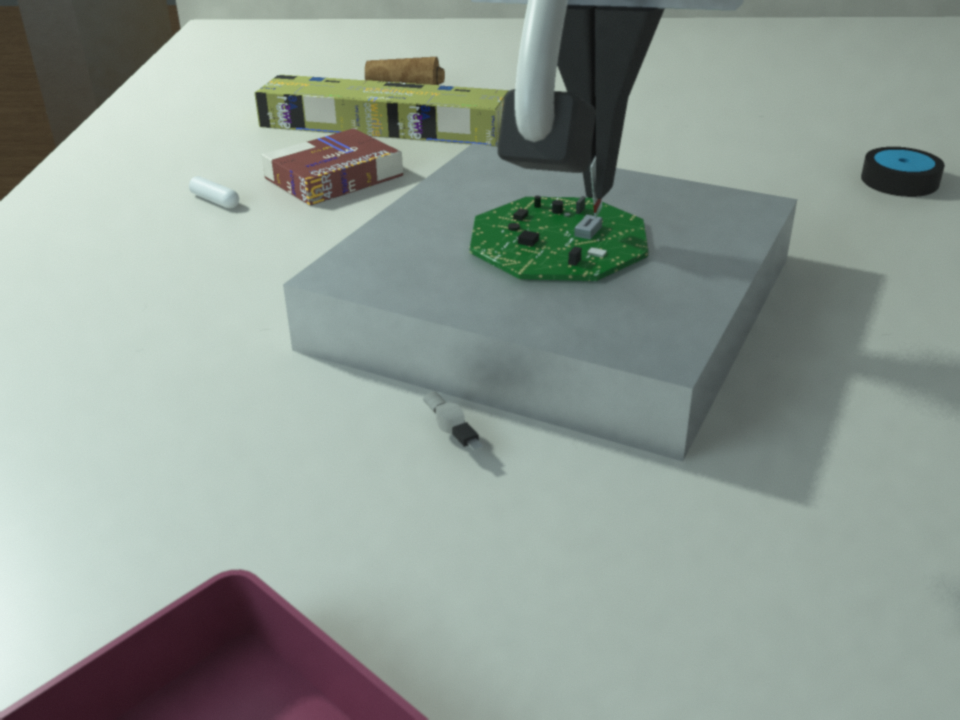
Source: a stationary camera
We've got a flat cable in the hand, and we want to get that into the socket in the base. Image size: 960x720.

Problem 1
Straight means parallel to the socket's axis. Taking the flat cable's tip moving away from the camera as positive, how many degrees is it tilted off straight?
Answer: 20.9°
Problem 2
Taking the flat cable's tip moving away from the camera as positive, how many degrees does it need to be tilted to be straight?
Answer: -20.9°
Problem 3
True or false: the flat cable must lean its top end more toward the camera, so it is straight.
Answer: False
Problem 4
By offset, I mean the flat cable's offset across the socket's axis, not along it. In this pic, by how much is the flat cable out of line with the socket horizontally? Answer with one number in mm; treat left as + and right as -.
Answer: -5 mm
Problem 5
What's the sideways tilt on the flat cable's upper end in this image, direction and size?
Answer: Left, 5.9°
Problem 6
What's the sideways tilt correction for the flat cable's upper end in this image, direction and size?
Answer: Right, 5.9°
